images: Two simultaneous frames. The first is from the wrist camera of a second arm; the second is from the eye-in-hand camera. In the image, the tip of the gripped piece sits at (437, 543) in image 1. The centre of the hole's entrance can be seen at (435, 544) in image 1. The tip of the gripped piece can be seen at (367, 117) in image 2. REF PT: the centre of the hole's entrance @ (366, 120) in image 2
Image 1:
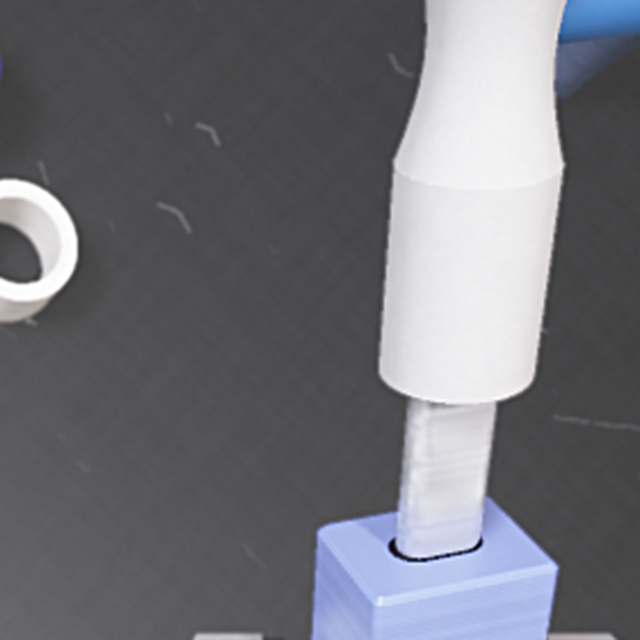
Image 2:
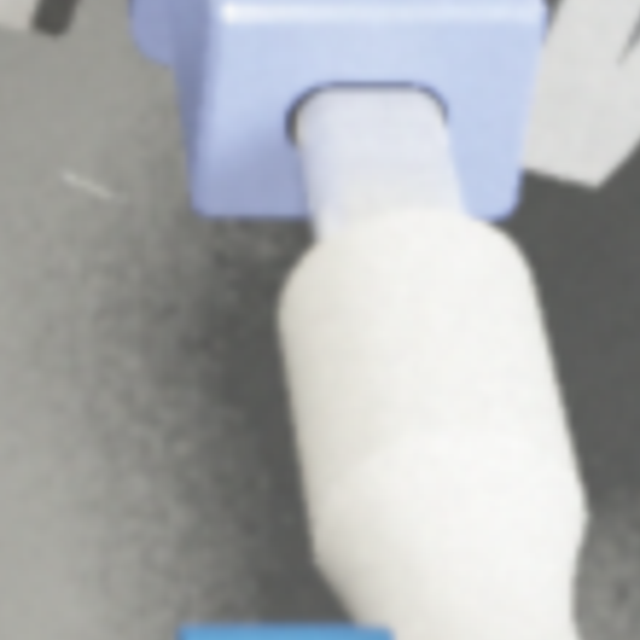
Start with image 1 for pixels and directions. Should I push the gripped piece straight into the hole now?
Yes. It's lined up and straight, so slide it straight in.
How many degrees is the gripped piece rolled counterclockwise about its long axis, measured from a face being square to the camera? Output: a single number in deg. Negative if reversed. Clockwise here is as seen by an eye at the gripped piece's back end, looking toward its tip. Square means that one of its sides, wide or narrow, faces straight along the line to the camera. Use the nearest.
29
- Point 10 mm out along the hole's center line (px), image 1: (450, 400)
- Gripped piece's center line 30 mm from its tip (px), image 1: (490, 46)
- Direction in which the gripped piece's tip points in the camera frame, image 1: [0.05, 0.81, 0.58]
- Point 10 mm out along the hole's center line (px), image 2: (397, 280)
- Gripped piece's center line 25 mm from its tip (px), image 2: (452, 550)
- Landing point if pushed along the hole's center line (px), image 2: (367, 115)
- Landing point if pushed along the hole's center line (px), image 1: (436, 545)
